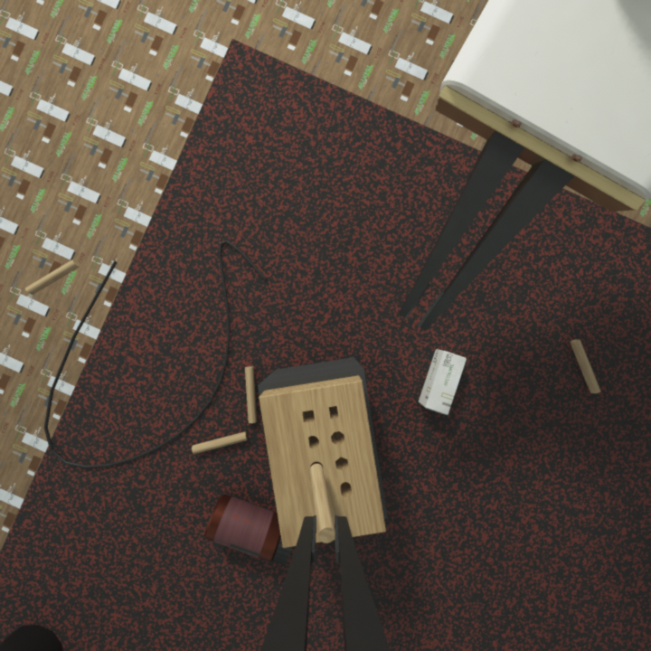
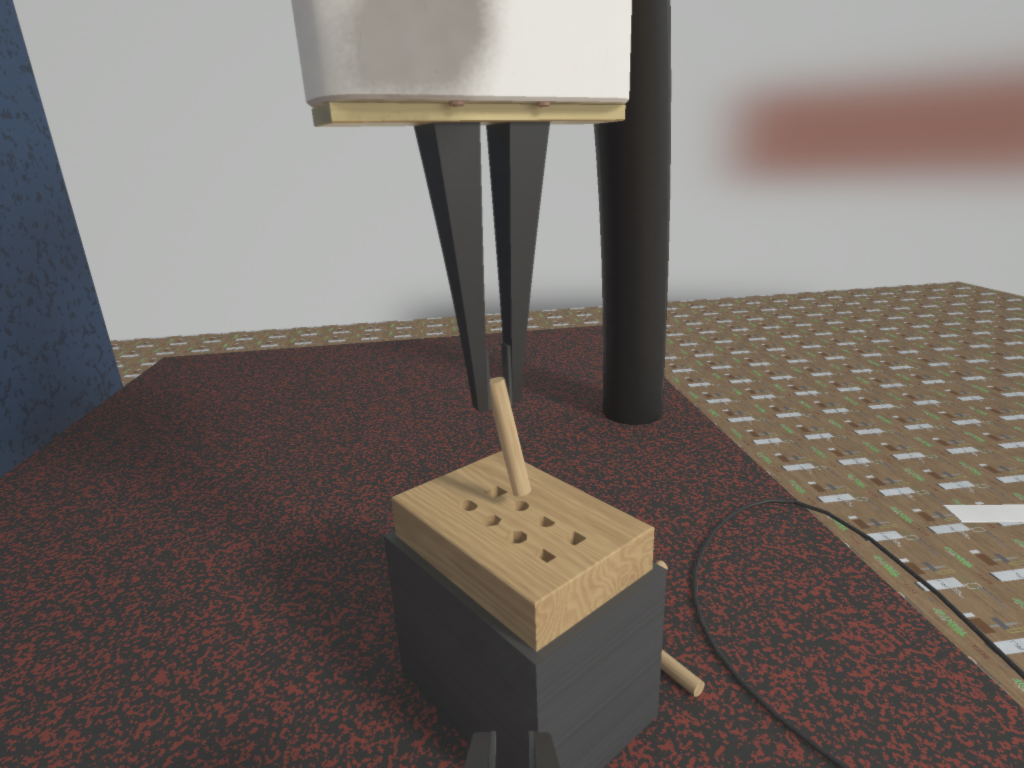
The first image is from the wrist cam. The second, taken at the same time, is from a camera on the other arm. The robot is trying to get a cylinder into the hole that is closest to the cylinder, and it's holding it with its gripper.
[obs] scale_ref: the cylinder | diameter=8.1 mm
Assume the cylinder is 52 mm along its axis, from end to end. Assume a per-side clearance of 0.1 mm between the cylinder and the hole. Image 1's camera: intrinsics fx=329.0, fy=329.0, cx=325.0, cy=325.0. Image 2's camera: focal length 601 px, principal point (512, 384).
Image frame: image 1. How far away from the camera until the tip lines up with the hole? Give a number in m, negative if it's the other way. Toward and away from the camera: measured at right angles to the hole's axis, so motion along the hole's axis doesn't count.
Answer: 0.0026
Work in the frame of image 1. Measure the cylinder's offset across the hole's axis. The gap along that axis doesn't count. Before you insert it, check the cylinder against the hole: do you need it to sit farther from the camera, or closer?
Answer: Farther
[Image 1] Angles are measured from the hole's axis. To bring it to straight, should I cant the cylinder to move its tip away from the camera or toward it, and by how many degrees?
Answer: Tip away from the camera, 8.3°
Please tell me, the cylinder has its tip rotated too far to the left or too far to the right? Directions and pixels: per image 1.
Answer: Too far to the left.
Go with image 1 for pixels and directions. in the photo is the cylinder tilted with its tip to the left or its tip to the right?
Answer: left
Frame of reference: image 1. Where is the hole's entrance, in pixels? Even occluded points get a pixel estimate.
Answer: (316, 467)
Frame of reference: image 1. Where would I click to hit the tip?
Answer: (316, 469)
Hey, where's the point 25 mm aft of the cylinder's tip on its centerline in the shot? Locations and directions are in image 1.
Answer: (320, 496)
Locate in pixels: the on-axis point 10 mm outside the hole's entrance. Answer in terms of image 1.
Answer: (316, 474)
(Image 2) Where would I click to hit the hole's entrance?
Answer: (519, 506)
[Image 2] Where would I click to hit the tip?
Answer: (522, 491)
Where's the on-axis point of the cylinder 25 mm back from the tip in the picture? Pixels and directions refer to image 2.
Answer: (509, 440)
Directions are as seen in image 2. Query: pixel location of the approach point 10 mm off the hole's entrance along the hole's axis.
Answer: (518, 486)
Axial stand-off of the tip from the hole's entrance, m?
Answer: 0.0086 m
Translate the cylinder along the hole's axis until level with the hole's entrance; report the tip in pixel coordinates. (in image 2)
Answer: (522, 508)
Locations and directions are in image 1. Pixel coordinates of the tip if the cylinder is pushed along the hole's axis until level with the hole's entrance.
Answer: (316, 463)
